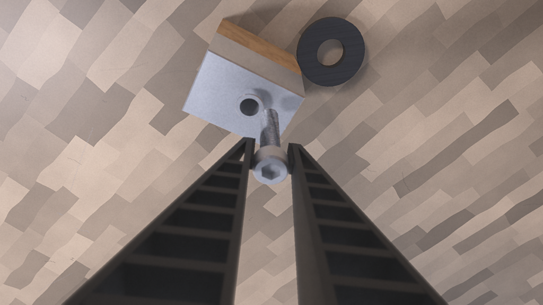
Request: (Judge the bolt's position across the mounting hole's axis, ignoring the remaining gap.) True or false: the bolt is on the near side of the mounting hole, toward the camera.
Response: False
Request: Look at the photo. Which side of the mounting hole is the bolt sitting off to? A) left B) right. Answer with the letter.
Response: B
